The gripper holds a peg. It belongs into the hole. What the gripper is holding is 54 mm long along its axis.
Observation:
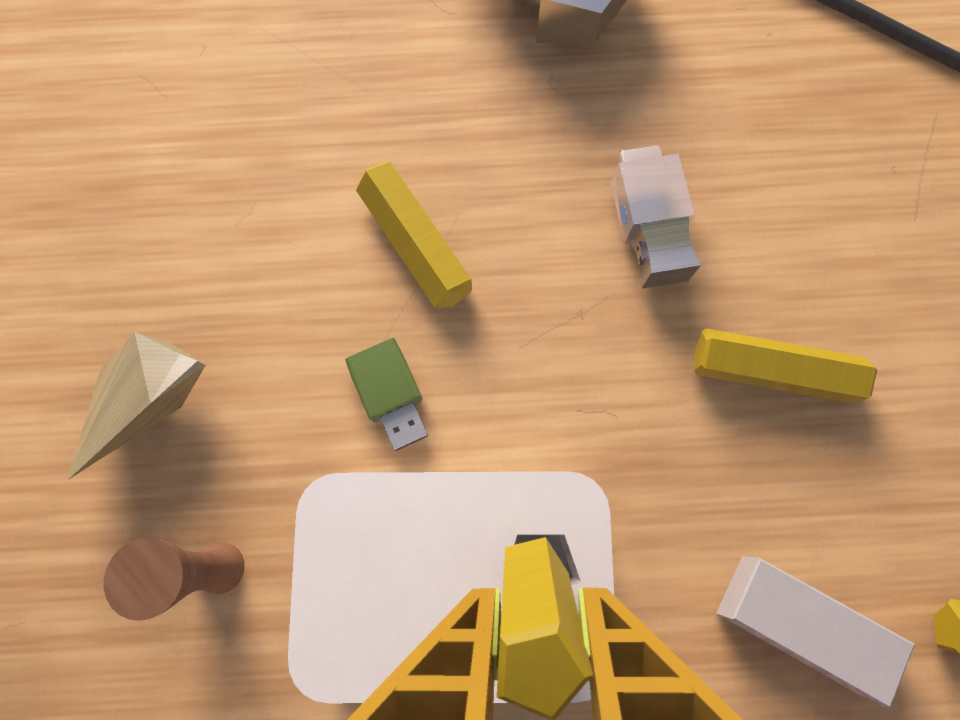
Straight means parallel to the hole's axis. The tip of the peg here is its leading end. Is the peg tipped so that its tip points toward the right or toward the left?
Its tip points toward the right.
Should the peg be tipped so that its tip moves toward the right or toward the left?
Its tip should move toward the left.
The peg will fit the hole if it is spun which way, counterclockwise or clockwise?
clockwise
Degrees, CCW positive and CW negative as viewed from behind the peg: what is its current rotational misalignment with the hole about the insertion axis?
14°
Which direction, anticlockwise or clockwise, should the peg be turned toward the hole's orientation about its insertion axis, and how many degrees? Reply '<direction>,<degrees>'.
clockwise,14
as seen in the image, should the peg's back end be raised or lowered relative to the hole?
it should be raised.
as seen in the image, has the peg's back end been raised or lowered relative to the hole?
it's been lowered.
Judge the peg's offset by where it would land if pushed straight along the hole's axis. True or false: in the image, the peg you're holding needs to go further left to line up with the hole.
False
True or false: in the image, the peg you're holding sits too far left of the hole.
True
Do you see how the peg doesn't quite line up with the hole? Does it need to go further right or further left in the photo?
It needs to go further right.
